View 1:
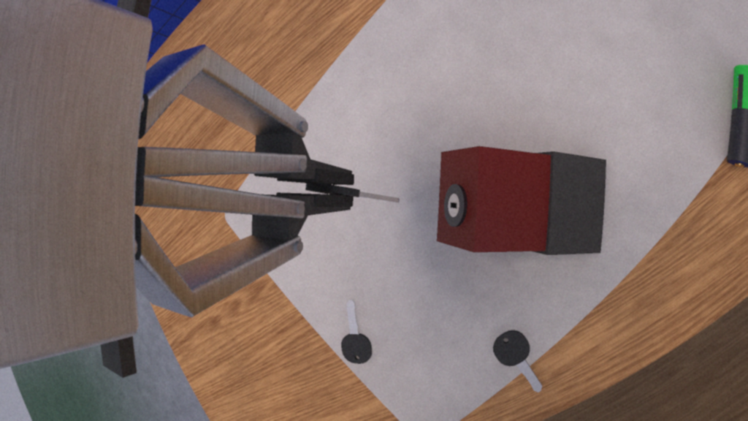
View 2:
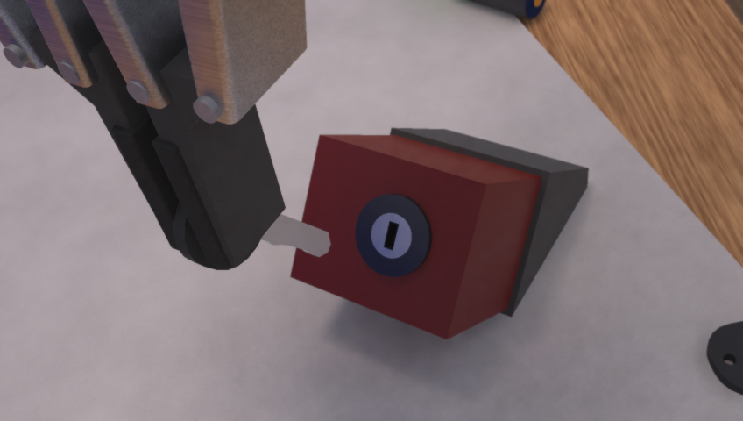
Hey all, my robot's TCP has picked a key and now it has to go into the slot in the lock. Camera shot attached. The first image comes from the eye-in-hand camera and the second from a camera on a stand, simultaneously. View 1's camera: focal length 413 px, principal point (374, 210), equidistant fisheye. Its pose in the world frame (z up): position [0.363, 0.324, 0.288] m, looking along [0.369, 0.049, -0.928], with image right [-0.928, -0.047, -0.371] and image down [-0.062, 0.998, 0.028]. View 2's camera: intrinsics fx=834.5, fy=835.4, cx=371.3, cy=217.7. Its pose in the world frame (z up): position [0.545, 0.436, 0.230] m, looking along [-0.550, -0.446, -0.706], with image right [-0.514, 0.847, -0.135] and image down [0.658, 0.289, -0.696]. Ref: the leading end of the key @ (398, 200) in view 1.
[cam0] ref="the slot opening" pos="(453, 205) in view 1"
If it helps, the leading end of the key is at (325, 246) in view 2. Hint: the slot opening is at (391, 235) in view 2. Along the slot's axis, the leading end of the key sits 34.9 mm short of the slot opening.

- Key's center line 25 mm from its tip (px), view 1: (360, 194)
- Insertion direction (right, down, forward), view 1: [0.96, 0.03, 0.29]
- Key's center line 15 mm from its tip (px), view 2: (293, 235)
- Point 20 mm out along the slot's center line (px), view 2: (357, 242)
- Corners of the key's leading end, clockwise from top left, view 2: (323, 241), (330, 244), (327, 252), (320, 249)
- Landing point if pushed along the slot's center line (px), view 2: (387, 233)
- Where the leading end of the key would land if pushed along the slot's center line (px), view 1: (453, 203)

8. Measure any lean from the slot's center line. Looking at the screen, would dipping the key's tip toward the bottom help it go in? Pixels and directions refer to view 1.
No

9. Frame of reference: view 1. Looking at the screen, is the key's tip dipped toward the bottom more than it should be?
Yes

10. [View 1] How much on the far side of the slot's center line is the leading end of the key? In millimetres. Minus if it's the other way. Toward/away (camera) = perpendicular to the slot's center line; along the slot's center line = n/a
-0.2

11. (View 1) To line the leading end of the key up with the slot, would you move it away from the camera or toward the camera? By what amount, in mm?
Away, 0.2 mm

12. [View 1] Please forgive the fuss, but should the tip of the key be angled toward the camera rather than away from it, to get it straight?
Yes

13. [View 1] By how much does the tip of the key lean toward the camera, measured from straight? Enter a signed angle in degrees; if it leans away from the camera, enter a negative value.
-17°

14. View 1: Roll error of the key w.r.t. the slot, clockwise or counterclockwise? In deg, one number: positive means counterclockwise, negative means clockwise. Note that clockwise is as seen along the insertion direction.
1

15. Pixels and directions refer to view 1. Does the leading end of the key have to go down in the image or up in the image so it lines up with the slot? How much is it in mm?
Down, 1.4 mm

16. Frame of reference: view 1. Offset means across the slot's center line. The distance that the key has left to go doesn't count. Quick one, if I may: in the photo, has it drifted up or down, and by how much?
Up, 1.4 mm

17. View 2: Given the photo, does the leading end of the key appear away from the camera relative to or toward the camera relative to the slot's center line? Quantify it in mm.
Away, 1.2 mm

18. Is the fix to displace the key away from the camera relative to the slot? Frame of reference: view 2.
No
